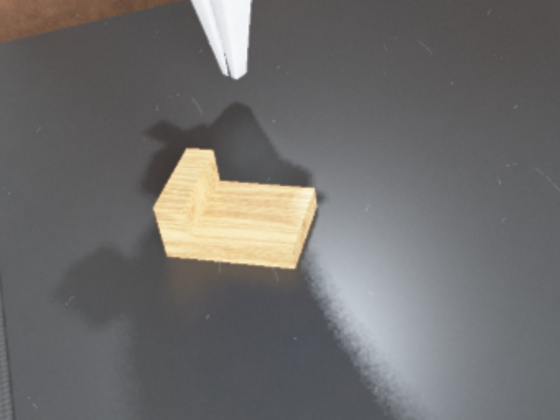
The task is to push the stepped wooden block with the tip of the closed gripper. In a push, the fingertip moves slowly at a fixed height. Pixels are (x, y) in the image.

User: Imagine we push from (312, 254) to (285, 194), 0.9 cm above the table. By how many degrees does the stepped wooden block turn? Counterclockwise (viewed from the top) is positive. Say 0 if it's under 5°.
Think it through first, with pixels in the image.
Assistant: In the image, it goes mostly up.
The center of mass is at (227, 214). Projected to the push's height, it's at (228, 218).
The push's line passes right of the center of mass.
Pushing up, right of the center of mass, turns it counterclockwise.
Answer: 28
